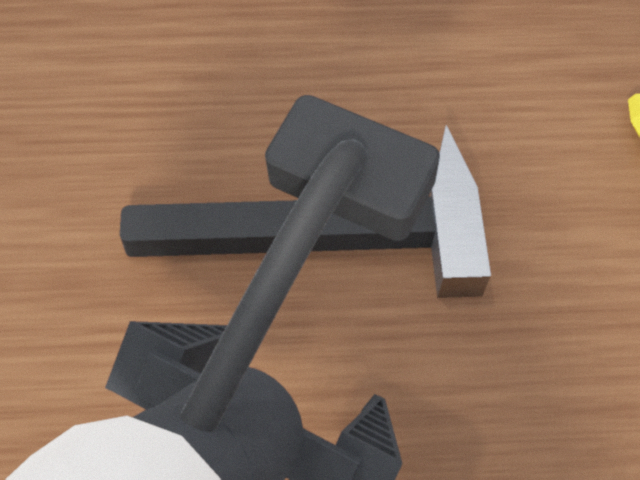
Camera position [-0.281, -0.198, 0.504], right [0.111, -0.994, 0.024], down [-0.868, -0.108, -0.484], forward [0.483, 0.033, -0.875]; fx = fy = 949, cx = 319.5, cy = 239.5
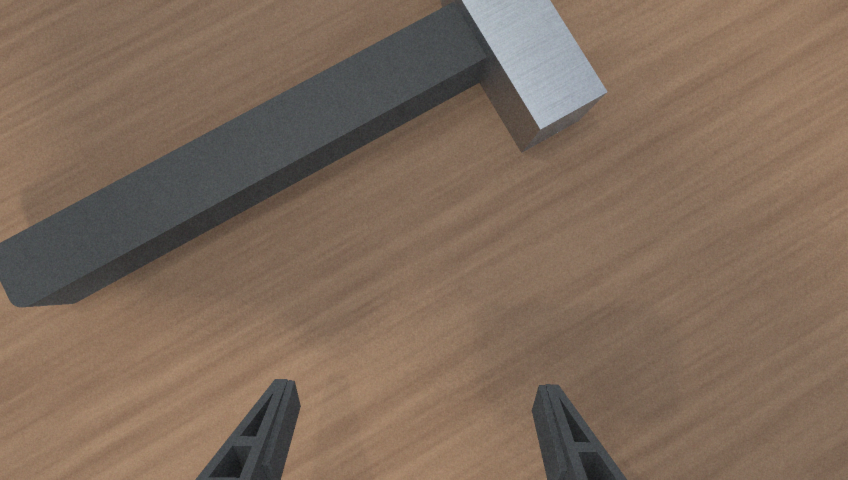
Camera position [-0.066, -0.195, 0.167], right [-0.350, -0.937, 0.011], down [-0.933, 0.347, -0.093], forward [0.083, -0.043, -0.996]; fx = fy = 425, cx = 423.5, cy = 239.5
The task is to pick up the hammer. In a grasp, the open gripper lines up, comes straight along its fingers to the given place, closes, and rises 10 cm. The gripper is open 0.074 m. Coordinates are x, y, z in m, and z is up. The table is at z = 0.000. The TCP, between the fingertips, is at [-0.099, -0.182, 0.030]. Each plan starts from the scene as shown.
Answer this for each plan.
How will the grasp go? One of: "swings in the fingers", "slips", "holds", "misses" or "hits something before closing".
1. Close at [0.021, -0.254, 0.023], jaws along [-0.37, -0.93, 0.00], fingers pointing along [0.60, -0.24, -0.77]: slips
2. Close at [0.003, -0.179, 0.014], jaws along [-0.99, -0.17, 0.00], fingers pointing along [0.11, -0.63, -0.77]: swings in the fingers
